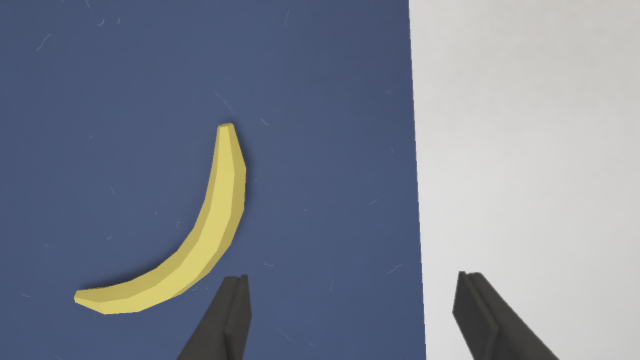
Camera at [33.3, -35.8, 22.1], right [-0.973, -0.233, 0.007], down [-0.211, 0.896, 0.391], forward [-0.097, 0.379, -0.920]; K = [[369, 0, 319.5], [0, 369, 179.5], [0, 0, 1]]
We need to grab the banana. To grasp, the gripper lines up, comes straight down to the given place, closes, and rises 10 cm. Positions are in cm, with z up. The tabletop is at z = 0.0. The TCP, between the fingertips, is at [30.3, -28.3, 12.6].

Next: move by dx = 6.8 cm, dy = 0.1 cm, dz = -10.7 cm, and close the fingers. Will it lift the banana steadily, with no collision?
No.

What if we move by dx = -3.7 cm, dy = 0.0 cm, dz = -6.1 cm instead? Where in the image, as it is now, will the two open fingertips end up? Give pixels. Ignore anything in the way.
[347, 223] and [484, 221]
